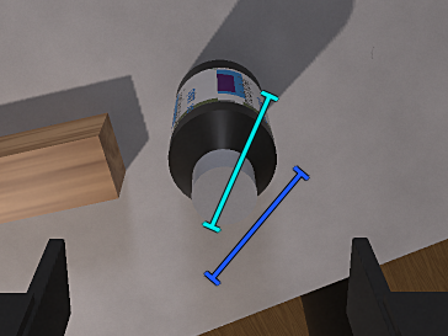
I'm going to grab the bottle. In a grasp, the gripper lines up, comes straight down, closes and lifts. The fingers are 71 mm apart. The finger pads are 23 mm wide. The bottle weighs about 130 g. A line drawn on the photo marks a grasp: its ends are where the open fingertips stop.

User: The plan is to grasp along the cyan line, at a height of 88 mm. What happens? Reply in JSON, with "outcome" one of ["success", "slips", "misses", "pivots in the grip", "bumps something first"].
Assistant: {"outcome": "success"}
